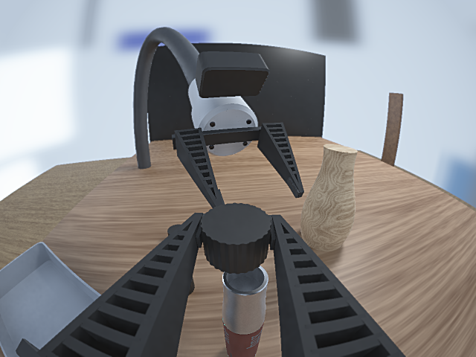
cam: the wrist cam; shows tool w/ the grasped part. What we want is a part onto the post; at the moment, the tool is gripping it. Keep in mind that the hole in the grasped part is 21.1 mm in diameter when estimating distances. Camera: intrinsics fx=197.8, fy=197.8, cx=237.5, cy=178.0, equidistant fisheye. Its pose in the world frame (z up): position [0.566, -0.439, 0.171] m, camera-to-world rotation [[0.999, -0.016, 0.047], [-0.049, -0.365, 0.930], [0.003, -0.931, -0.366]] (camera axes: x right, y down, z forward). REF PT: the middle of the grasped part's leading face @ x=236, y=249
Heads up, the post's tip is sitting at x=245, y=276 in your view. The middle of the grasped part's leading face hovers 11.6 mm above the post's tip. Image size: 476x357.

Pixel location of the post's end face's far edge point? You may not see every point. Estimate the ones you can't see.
x=245, y=261
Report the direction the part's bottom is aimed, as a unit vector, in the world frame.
[0.00, 0.04, -1.00]
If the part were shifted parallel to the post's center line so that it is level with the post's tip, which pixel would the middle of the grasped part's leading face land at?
x=236, y=268
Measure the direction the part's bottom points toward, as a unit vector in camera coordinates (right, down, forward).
[0.00, 0.92, 0.40]
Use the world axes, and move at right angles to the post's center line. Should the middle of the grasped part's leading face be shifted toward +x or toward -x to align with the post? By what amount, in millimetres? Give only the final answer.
+x, 3.8 mm
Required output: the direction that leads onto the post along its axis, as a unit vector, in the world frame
[0.00, 0.00, -1.00]
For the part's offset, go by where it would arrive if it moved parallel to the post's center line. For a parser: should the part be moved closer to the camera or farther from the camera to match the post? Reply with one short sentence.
It should be moved closer to the camera.
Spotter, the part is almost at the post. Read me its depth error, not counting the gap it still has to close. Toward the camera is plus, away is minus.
-5.3 mm
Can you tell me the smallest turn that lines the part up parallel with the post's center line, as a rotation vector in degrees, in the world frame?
[-2, 0, 0]
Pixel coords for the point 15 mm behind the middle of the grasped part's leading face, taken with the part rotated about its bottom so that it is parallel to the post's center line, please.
x=236, y=220
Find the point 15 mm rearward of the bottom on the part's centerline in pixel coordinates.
x=235, y=221
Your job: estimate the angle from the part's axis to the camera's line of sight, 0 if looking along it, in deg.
46°
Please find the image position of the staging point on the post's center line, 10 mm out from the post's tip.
x=246, y=261
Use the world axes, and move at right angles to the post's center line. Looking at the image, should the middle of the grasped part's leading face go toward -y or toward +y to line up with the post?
-y
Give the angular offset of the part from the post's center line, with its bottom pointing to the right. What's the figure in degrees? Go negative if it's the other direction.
0
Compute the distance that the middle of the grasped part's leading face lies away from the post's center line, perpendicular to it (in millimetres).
6.7 mm
